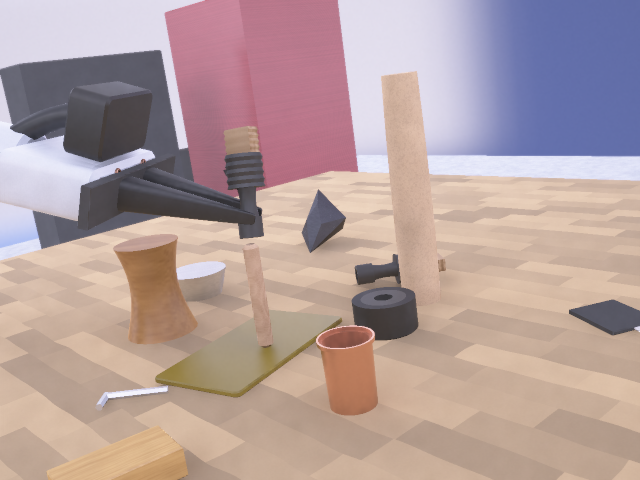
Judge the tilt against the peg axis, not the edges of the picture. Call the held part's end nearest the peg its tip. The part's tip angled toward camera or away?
toward
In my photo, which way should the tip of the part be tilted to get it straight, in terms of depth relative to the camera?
Away from the camera
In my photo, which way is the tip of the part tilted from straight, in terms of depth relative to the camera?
Toward the camera
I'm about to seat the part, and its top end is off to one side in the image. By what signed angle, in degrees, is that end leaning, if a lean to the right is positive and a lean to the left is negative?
3°
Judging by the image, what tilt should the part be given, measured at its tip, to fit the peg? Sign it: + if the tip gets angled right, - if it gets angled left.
3°
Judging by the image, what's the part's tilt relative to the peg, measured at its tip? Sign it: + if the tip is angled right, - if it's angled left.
-3°
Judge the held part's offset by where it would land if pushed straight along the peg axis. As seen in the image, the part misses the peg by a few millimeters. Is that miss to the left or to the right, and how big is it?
To the right, 2 mm
